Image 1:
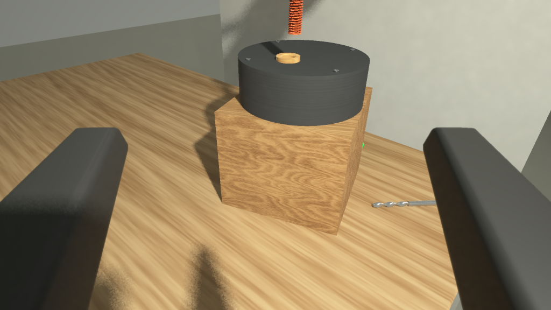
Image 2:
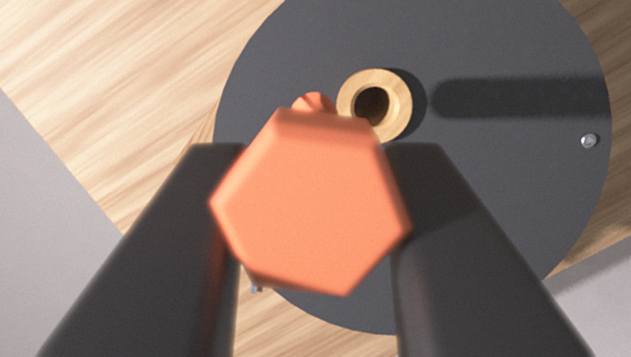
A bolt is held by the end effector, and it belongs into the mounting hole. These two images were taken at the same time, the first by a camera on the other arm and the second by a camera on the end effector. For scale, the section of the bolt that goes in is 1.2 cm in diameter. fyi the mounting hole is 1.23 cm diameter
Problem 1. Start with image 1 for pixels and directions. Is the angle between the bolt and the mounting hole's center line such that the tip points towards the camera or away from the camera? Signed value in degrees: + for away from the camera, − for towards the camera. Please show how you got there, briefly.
If it were straight, the bolt would be seen about 78° from end-on
It's seen about 78° from end-on
Its rear end leans 78 - 78 = 0°
So: 0
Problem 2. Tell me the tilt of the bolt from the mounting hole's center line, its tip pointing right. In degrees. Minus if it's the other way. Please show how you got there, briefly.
Tip at [294, 33]
20 mm back along its center line: [295, 8]
If it were straight, that would be at [295, 8]
The difference has a component of 0.0 px right
At about 1.23 px/mm, that's 0.0 / 1.23 = 0.0 mm
Its rear end leans asin(0.0 / 20) = 0° that way
So: 0
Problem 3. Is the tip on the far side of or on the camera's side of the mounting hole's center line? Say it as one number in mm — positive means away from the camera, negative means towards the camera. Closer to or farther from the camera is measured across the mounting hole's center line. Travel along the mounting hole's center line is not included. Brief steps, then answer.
Tip at [294, 33], mounting hole at [288, 55]
Gap along the axis ≈ 23.7 mm
Pushed straight in, it lands at [293, 61]
Its miss has a component of 5.4 px towards the camera
Scale that way ≈ 0.31 px/mm
Offset = 5.4 / 0.31 = 17.4 mm
So: -17.4
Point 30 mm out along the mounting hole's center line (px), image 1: [289, 21]
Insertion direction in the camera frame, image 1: [-0.02, 0.85, 0.52]
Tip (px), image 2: [314, 116]
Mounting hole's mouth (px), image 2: [374, 107]
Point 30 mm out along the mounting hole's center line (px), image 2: [390, 125]
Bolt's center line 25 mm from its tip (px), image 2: [313, 136]
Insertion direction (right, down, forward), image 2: [0.00, -0.30, 0.96]
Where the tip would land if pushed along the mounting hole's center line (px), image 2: [314, 103]
